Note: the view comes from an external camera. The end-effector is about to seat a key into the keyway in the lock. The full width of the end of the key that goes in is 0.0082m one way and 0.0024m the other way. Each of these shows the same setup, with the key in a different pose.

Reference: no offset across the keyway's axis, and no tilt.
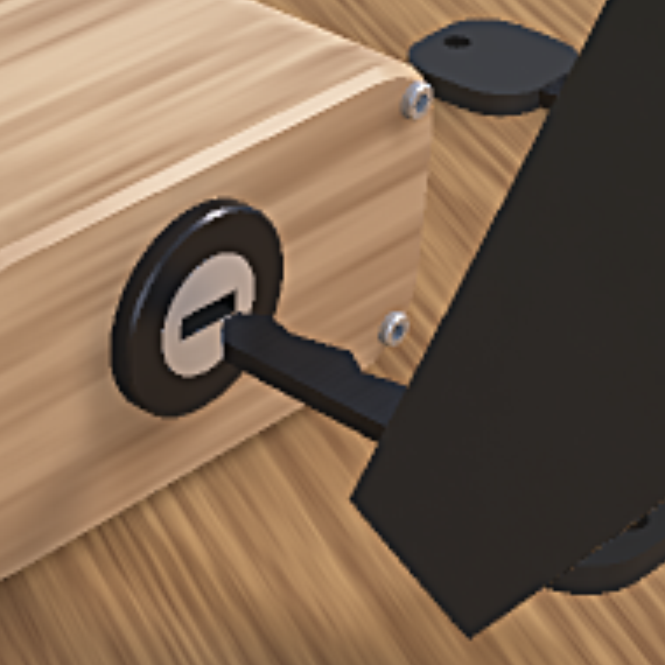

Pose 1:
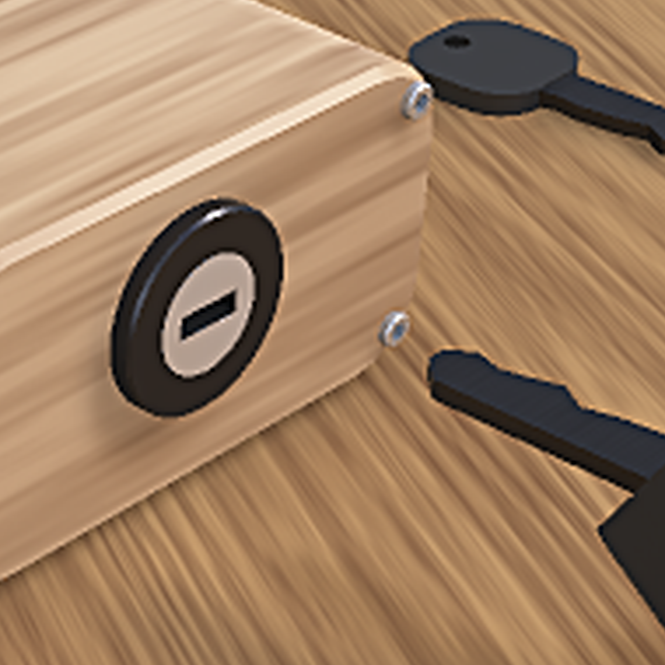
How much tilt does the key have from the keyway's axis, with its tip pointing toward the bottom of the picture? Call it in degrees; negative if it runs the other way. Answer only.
2

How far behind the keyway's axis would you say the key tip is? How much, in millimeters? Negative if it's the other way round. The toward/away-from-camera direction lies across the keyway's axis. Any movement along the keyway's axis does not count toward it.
8.4
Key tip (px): (435, 363)
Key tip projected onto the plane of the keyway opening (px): (274, 282)
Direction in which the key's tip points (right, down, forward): [-0.66, -0.41, 0.63]
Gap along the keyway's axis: 22.3 mm

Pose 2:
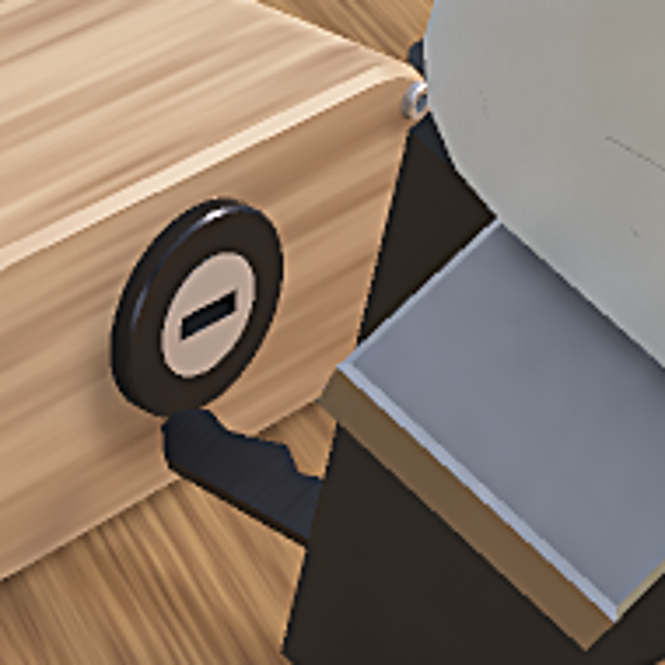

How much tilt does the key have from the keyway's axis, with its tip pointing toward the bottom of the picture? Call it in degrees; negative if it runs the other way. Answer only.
0

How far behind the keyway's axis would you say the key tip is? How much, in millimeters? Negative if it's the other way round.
-0.2

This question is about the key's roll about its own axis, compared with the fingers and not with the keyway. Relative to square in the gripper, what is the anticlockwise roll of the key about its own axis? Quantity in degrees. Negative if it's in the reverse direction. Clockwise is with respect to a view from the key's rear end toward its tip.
5
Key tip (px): (171, 425)
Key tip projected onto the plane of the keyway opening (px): (152, 414)
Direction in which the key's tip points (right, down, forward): [-0.66, -0.44, 0.61]
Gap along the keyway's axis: 2.8 mm

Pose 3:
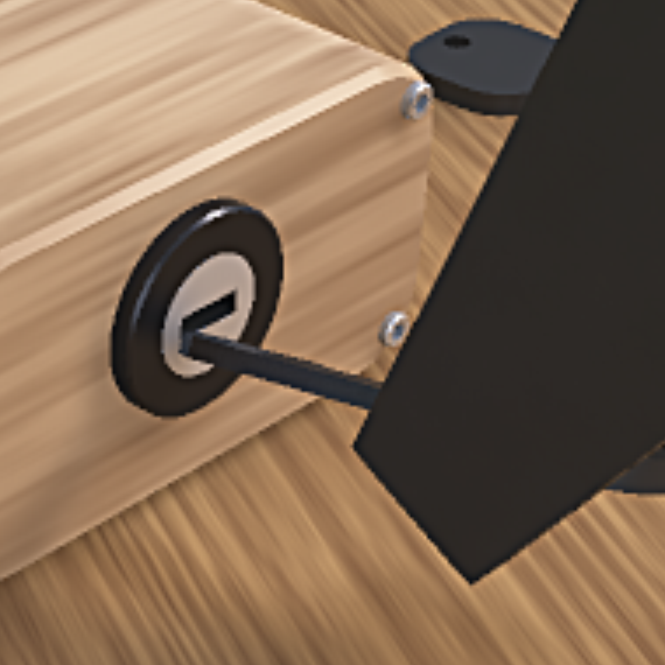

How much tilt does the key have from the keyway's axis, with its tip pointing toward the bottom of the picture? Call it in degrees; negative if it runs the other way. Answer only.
10

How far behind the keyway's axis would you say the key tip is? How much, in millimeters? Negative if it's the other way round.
-1.7

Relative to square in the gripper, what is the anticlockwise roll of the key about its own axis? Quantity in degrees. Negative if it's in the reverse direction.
-28
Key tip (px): (187, 342)
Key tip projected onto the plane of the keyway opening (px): (184, 340)
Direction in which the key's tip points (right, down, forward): [-0.75, -0.28, 0.60]
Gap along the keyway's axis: 0.4 mm

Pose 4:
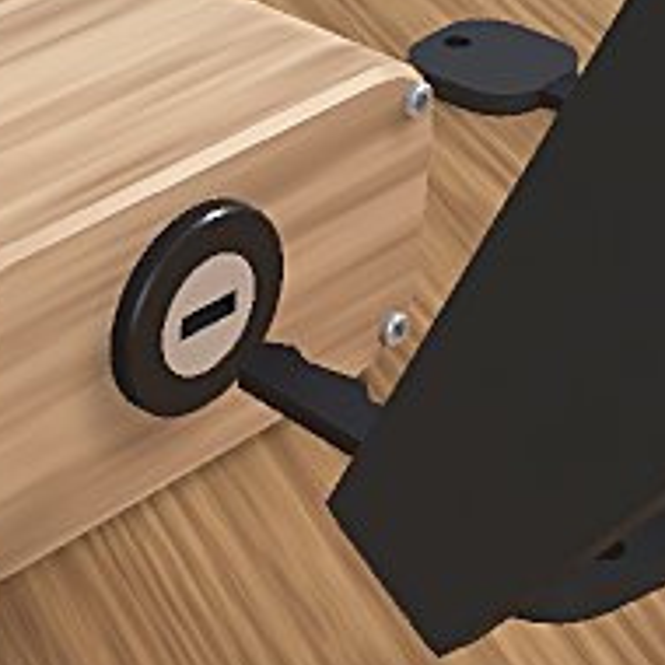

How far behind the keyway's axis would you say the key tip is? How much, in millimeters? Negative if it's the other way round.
-2.8

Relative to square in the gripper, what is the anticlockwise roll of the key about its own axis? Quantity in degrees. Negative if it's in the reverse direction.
9
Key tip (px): (251, 354)
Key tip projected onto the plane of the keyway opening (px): (188, 320)
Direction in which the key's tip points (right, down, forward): [-0.52, -0.43, 0.74]
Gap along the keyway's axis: 9.0 mm

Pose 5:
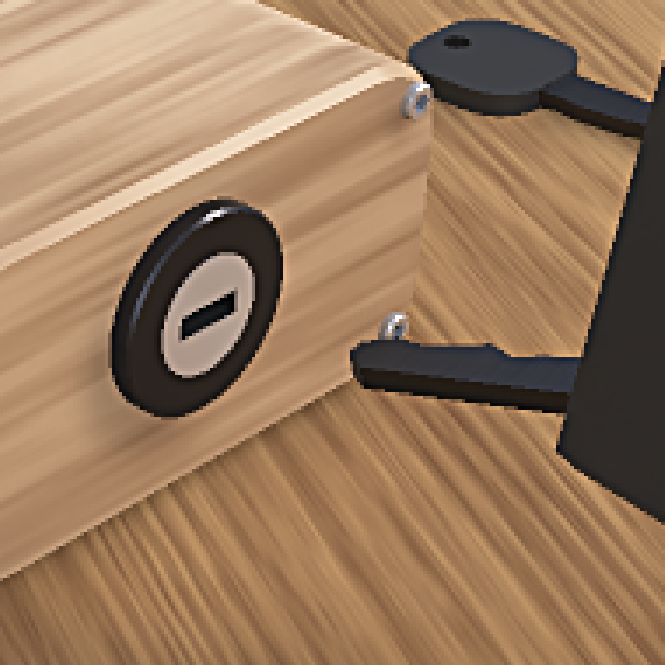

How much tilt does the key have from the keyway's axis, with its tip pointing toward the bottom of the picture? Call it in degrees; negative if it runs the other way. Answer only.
17

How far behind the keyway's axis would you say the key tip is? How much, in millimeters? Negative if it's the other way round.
0.1
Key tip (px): (356, 357)
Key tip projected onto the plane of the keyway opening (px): (222, 288)
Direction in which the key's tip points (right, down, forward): [-0.76, -0.15, 0.64]
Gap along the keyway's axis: 18.6 mm

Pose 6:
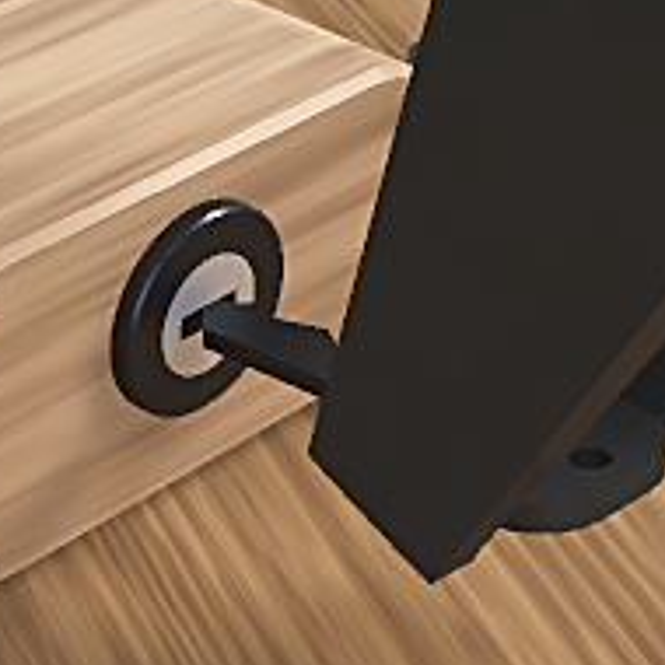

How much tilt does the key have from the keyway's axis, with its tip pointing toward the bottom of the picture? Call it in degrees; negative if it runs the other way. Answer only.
4

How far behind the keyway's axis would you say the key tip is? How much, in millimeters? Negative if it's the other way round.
-0.1

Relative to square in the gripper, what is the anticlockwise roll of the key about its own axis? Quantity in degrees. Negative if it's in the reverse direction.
0
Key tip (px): (211, 315)
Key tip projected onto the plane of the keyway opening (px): (208, 314)
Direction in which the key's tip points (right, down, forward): [-0.62, -0.36, 0.70]
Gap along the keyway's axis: 0.4 mm

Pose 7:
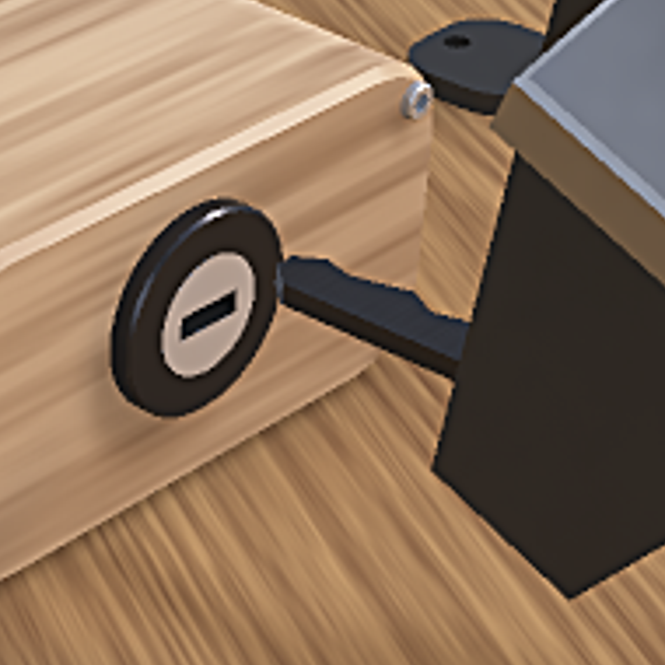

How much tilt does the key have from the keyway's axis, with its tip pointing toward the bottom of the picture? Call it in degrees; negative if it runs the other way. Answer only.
2

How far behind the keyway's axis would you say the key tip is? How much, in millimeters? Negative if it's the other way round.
-6.2

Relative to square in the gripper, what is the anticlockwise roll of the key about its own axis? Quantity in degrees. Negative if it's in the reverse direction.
-22
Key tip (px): (283, 270)
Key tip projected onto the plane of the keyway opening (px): (212, 234)
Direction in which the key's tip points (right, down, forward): [-0.71, -0.41, 0.58]
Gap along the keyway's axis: 10.0 mm
